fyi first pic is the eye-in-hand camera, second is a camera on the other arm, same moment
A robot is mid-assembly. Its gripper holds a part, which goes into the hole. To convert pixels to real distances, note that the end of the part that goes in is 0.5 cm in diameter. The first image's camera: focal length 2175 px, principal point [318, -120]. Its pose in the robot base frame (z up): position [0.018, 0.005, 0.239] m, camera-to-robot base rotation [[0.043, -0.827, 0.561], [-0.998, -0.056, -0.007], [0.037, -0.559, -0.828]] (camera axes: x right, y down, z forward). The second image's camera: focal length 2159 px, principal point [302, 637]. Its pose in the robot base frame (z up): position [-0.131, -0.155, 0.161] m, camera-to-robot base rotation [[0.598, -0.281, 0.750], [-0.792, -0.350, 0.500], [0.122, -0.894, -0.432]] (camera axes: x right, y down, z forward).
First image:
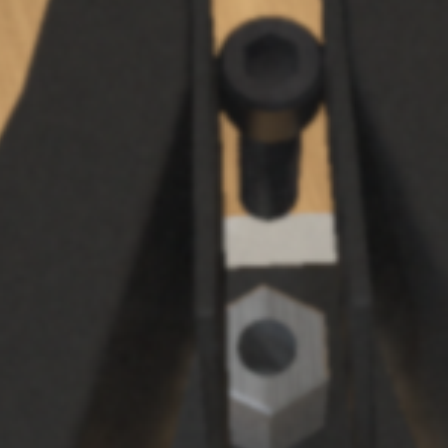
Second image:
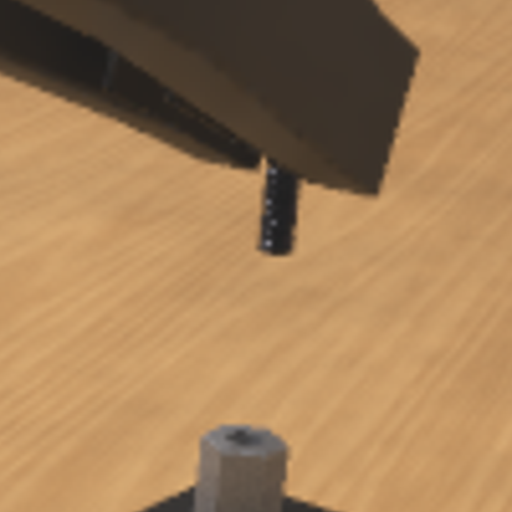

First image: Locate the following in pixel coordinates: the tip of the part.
[268, 194]

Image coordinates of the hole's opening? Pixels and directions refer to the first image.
[266, 347]

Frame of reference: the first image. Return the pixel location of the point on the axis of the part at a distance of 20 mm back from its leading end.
[271, 71]

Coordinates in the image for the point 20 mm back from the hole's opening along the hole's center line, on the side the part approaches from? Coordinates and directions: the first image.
[271, 250]

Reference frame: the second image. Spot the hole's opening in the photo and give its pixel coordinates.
[245, 438]

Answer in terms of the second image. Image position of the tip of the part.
[275, 250]

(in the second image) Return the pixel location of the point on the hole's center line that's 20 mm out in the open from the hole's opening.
[262, 295]

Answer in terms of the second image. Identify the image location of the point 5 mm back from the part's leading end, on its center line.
[279, 213]

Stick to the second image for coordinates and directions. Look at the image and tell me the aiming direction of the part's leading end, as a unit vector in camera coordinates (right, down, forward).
[-0.11, 0.89, 0.44]

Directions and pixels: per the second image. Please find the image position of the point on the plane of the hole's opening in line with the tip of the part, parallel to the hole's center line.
[253, 433]

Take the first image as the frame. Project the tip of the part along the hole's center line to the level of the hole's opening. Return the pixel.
[263, 323]

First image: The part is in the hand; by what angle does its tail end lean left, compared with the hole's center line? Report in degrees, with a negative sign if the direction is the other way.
0

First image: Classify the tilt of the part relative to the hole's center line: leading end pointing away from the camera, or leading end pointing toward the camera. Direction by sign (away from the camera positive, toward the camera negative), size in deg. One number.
1

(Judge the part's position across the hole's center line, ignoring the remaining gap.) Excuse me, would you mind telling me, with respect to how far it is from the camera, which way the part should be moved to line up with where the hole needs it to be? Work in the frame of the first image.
Nearer the camera

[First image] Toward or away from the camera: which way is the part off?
Away from the camera
